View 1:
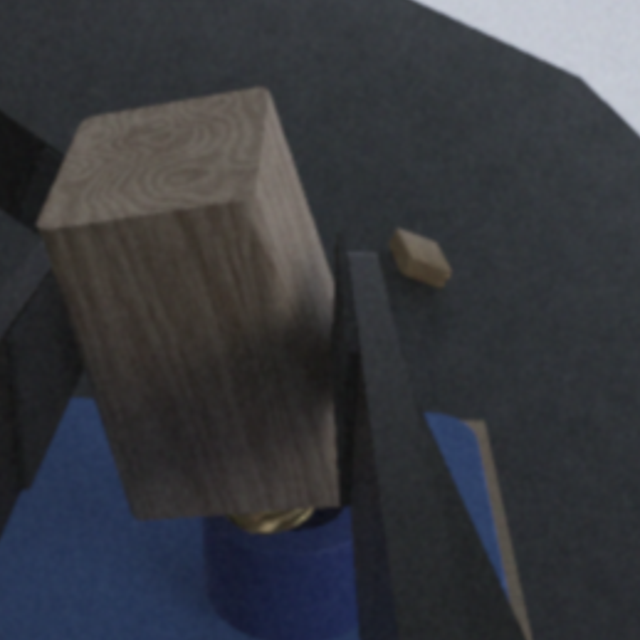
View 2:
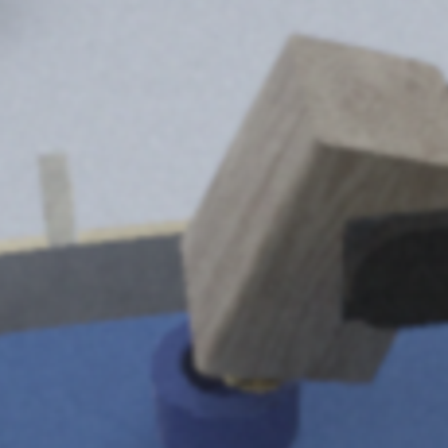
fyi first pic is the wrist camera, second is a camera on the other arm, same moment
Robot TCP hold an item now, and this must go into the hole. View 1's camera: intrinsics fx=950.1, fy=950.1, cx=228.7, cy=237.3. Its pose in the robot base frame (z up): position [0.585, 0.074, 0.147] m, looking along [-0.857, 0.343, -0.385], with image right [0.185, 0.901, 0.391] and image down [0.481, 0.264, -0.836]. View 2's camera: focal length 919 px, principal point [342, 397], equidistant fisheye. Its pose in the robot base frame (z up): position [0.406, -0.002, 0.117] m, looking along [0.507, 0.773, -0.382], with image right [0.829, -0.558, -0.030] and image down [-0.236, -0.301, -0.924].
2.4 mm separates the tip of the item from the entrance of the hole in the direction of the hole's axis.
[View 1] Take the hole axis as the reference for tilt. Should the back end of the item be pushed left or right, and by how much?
Right, 11°
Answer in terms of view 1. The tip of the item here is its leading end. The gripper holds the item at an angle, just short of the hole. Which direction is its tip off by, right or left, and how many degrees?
Right, 11 degrees
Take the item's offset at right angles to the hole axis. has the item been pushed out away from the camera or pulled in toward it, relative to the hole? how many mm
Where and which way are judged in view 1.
pulled in toward the camera, 3.6 mm
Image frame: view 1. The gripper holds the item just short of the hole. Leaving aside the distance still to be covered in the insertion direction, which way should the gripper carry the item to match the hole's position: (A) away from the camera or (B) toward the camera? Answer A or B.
A
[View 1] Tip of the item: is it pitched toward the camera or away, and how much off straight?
Away, 15°
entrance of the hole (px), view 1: [291, 493]
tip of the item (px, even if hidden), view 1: [272, 494]
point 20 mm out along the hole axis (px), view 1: [290, 382]
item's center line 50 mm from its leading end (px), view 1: [187, 237]
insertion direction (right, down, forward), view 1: [0.03, 0.93, 0.36]
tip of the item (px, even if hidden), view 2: [249, 359]
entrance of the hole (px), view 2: [226, 361]
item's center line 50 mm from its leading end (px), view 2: [350, 162]
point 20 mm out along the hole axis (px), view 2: [225, 279]
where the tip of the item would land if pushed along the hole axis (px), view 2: [249, 368]
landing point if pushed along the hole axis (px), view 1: [272, 507]
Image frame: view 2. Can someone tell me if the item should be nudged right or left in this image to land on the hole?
It should be nudged left.
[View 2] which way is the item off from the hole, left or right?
right
